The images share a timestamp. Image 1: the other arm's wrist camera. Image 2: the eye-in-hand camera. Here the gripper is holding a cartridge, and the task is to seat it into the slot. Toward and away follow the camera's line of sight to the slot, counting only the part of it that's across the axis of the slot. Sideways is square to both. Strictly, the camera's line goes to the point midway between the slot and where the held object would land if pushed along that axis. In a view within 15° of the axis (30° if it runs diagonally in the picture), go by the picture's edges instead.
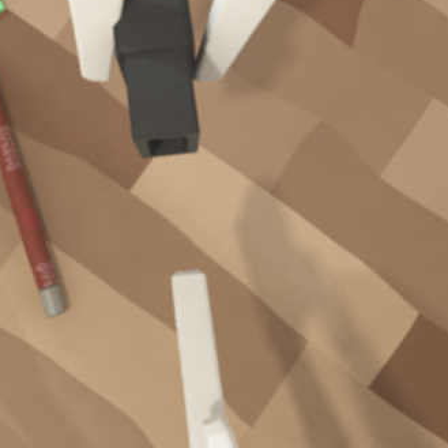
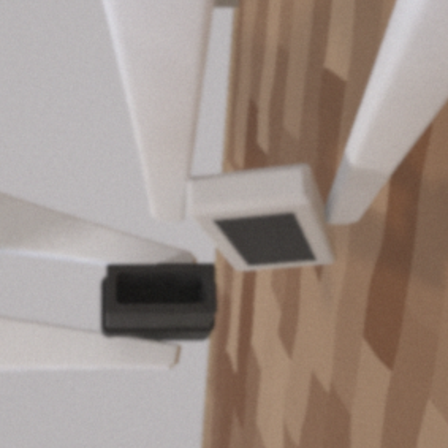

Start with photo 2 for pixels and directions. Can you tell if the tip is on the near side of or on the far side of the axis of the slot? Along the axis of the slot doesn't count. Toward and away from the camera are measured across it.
far side

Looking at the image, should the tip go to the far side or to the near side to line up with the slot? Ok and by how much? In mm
12.7 mm to the near side

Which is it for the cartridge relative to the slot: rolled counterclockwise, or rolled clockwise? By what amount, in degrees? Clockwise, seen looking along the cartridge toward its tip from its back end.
1.2° clockwise

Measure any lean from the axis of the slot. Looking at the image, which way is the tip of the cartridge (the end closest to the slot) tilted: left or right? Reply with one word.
right

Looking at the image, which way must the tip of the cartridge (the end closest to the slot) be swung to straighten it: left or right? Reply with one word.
left

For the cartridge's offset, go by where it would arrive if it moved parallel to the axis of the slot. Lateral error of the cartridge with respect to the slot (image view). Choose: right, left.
Right

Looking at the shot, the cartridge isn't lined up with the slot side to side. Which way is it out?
Right

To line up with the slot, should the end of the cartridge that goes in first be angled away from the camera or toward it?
toward

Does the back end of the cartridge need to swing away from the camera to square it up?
Yes
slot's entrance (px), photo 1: (167, 146)
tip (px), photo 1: (188, 285)
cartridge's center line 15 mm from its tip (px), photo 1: (197, 351)
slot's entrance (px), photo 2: (161, 287)
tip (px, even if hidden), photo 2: (284, 252)
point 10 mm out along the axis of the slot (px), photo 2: (163, 278)
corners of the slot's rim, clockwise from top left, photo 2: (115, 272), (206, 271), (208, 303), (115, 304)
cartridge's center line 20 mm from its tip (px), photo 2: (269, 227)
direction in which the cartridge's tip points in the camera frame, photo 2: [0.29, 0.35, 0.89]
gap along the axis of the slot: 29.7 mm
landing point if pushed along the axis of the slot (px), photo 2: (262, 284)
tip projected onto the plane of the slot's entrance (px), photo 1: (172, 162)
